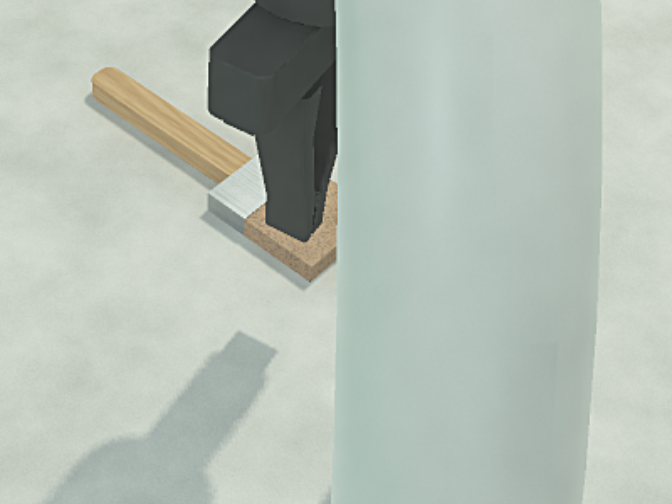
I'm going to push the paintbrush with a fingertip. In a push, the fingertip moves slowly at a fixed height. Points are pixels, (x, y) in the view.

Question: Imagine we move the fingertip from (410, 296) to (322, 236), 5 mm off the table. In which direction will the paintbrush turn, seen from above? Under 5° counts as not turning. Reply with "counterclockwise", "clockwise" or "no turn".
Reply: no turn
